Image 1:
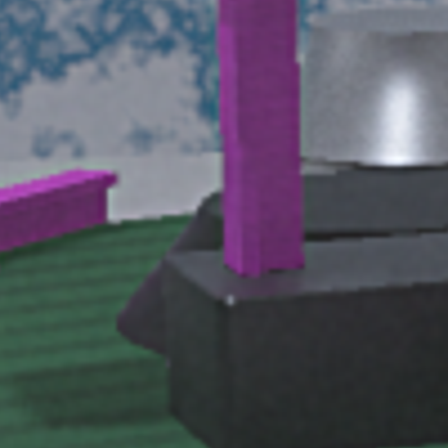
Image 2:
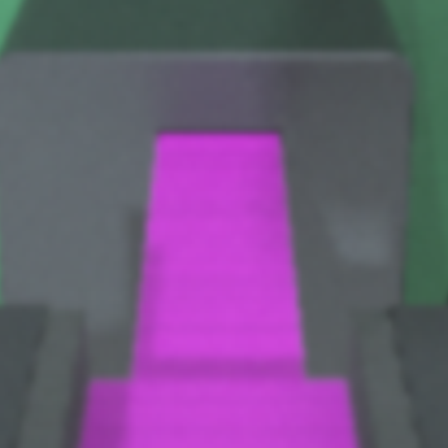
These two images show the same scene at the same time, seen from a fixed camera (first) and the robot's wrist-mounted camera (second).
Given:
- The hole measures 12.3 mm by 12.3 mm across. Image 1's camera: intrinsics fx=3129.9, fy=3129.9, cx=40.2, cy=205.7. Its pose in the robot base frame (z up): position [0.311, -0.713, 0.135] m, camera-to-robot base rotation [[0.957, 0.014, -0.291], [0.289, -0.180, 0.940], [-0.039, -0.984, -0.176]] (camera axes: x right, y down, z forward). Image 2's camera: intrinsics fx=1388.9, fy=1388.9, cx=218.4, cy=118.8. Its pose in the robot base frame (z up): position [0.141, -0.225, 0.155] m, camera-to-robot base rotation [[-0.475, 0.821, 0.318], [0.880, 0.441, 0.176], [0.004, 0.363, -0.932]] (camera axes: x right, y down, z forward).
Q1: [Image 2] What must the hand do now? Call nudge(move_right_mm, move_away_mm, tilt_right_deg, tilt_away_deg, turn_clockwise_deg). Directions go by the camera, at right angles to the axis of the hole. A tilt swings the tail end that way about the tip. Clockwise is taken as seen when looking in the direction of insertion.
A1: nudge(0.0, 0.0, 0, 0, 0)
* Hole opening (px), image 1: (266, 267)
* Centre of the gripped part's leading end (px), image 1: (266, 266)
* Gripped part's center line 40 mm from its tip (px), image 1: (260, 35)
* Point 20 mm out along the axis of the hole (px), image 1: (263, 153)
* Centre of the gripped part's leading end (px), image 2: (218, 188)
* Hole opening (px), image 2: (218, 188)
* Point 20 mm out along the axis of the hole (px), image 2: (219, 282)
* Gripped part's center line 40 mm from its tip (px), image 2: (218, 412)
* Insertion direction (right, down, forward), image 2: [0.00, -0.36, 0.93]
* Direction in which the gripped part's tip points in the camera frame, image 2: [0.00, -0.36, 0.93]
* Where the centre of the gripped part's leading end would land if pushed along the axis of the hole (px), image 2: (218, 188)
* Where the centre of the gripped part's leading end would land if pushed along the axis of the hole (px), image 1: (266, 267)
